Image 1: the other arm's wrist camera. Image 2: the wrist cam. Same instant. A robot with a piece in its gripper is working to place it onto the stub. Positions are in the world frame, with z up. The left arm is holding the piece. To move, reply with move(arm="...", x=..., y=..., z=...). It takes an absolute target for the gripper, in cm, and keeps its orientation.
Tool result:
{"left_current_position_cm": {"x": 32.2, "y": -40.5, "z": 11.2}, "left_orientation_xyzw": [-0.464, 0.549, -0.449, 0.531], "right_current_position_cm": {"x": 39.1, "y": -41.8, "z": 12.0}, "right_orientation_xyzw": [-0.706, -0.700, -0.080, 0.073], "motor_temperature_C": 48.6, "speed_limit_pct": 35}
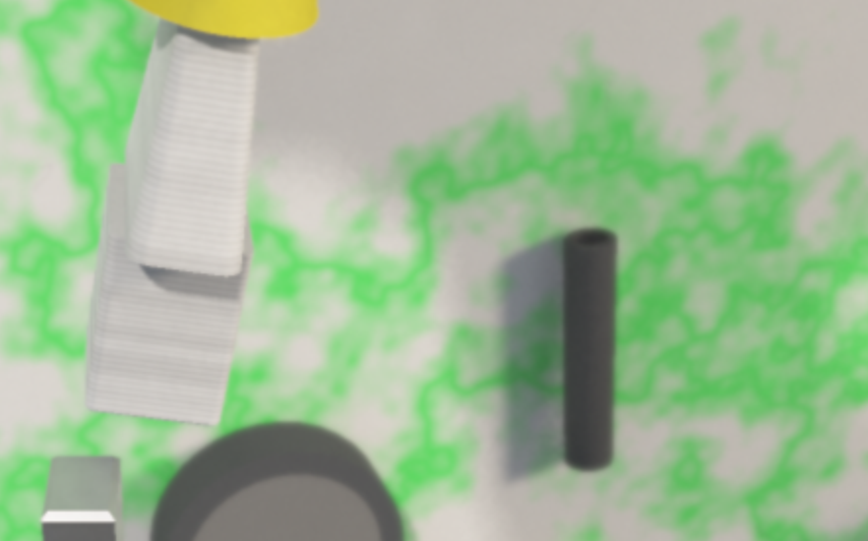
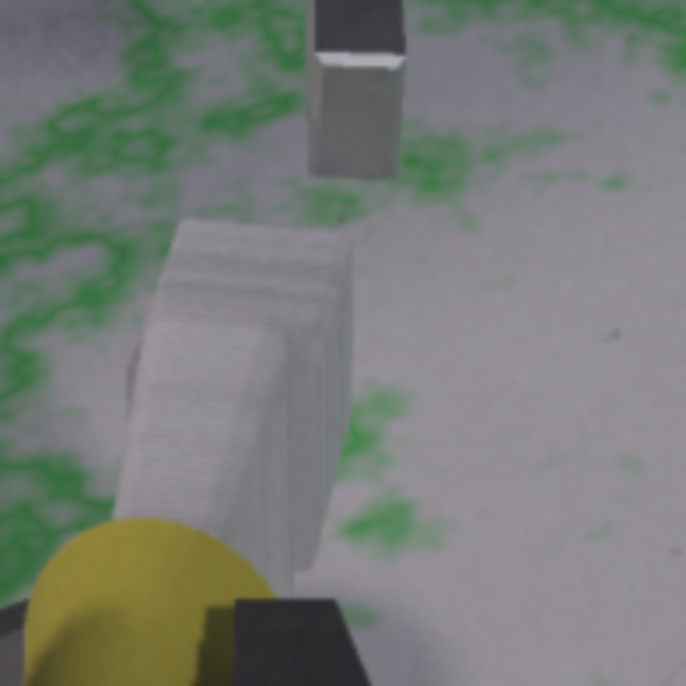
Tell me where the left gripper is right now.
{"x": 32.2, "y": -40.5, "z": 11.2}
